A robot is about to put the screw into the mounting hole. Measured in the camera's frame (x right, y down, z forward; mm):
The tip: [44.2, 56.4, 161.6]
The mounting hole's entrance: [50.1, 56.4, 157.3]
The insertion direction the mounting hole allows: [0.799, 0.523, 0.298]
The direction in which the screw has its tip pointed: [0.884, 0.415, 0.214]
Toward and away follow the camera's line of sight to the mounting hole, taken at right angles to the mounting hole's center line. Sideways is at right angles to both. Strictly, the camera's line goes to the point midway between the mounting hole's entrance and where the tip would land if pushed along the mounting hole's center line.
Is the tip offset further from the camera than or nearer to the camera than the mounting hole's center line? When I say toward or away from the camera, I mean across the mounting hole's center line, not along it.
further
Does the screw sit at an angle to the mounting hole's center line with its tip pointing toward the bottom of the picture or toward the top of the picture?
up
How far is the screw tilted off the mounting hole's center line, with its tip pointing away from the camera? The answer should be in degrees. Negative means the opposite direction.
-6
